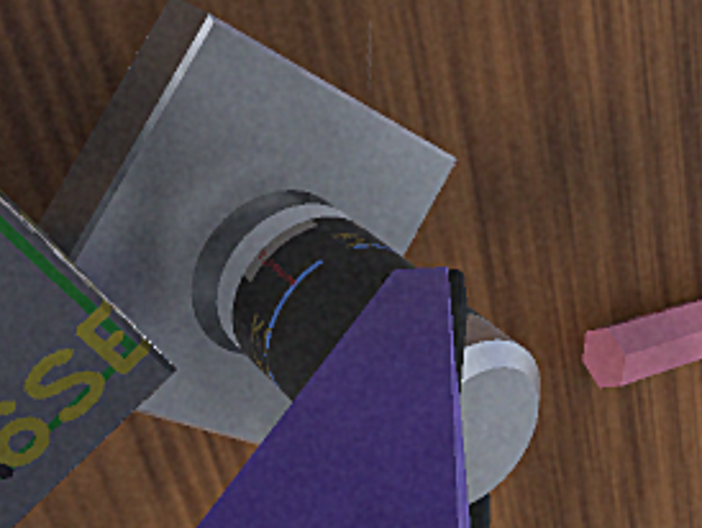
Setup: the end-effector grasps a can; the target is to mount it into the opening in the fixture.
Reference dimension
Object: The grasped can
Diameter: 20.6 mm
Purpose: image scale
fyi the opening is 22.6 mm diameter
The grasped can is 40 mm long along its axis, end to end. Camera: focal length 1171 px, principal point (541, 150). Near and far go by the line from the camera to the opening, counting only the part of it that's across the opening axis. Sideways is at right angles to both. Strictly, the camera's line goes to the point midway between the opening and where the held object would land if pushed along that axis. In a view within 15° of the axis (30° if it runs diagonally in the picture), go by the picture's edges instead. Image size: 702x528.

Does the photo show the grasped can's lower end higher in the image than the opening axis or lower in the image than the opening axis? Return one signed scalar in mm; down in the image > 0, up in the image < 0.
-0.9

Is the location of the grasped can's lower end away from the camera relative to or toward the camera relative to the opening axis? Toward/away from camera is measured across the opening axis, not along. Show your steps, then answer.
Leading end at (286, 273), opening at (275, 273)
Gap along the axis ≈ 3.2 mm
Pushed straight in, it lands at (274, 264)
Its miss has a component of 6.9 px toward the camera
Scale that way ≈ 6.31 px/mm
Offset = 6.9 / 6.31 = 1.1 mm
So: Toward

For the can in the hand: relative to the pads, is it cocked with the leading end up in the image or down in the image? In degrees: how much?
Up, 4°

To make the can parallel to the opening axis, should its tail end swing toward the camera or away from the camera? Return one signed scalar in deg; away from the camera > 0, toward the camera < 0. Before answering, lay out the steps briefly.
Leading end at (286, 273)
30 mm back along its center line: (423, 392)
If it were straight, that would be at (420, 376)
The difference has a component of 12.1 px away from the camera
At about 6.48 px/mm, that's 12.1 / 6.48 = 1.9 mm
Its tail end leans asin(1.9 / 30) = 4° that way, so its leading end points toward the camera
So: -4

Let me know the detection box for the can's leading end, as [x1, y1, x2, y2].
[224, 212, 343, 332]

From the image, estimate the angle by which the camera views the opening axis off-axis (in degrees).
37°

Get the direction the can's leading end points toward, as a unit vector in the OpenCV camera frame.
[-0.64, -0.36, 0.68]

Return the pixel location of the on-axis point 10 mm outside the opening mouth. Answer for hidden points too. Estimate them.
(314, 303)

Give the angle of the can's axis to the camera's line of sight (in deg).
41°

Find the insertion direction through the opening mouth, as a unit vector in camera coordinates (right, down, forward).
[-0.64, -0.30, 0.71]

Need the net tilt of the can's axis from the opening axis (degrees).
4°
